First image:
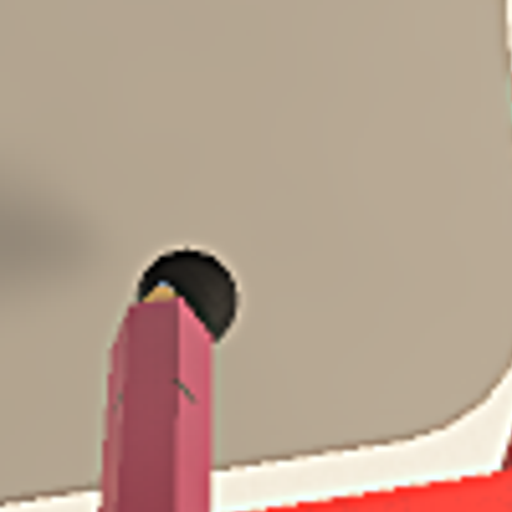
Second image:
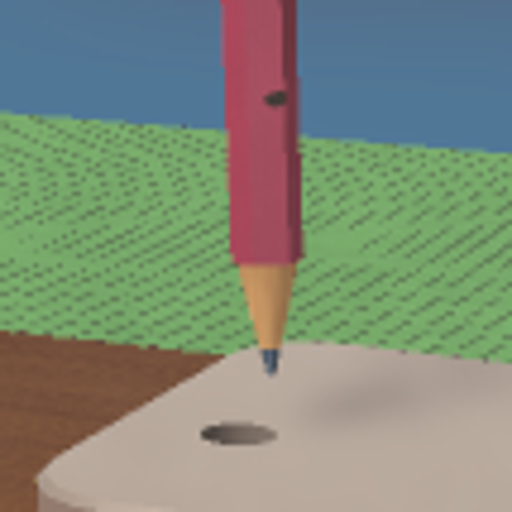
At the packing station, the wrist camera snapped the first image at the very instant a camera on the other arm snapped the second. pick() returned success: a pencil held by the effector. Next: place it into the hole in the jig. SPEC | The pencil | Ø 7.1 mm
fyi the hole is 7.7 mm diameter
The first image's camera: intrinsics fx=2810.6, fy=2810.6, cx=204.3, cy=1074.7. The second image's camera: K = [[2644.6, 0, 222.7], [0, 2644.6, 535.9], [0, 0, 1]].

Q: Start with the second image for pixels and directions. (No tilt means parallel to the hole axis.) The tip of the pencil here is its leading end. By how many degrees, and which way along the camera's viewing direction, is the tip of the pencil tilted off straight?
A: 3° toward the camera
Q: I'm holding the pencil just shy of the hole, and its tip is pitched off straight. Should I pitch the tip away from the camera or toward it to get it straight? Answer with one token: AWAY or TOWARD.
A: AWAY
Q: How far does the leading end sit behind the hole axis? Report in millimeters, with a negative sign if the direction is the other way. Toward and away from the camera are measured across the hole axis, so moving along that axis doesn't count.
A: 0.2
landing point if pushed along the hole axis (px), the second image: (270, 434)
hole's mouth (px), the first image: (186, 301)
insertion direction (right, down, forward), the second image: [-0.01, 0.95, 0.32]
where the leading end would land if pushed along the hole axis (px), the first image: (162, 266)
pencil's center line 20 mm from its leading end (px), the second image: (264, 174)
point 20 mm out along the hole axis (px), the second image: (241, 237)
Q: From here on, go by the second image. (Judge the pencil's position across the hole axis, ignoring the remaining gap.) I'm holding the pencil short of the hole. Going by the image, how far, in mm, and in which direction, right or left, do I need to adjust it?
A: 3.2 mm, left
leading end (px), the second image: (271, 375)
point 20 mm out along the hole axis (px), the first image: (191, 378)
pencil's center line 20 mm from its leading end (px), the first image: (159, 388)
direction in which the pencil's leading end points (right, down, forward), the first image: [0.00, -0.57, 0.82]
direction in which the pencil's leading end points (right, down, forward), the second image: [0.04, 0.96, 0.26]
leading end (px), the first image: (163, 287)
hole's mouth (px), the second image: (238, 434)
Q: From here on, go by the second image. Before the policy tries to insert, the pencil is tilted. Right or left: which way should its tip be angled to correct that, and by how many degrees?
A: Left, 3 degrees
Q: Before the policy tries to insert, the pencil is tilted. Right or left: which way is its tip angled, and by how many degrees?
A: Right, 3 degrees
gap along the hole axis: 6.0 mm
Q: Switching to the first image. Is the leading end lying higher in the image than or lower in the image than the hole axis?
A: higher
